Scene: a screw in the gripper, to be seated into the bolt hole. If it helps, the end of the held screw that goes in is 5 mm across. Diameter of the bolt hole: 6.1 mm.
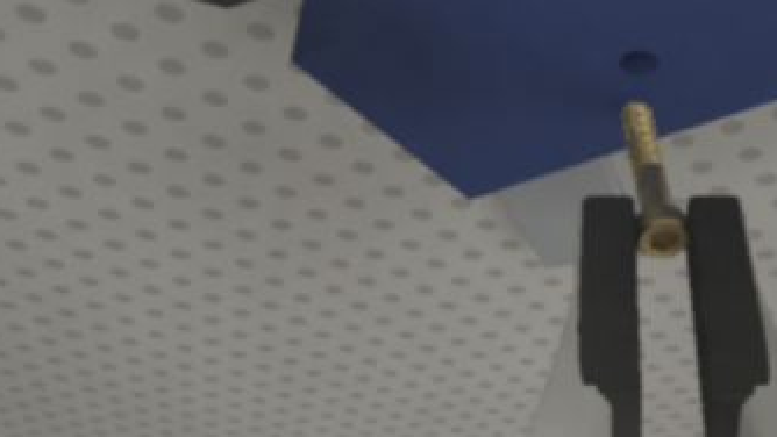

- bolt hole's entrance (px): (638, 63)
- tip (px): (636, 113)
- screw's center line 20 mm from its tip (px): (653, 192)
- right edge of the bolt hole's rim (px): (658, 62)
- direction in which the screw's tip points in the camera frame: [-0.09, -0.66, 0.74]
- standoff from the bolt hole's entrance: 1 mm
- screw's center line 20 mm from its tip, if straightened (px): (638, 219)
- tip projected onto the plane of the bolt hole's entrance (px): (636, 109)
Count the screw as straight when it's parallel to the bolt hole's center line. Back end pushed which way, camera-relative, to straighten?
Away from the camera.
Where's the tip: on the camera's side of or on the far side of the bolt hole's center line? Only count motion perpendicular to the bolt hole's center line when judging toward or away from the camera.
far side
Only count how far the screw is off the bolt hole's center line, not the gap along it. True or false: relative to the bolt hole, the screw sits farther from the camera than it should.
True
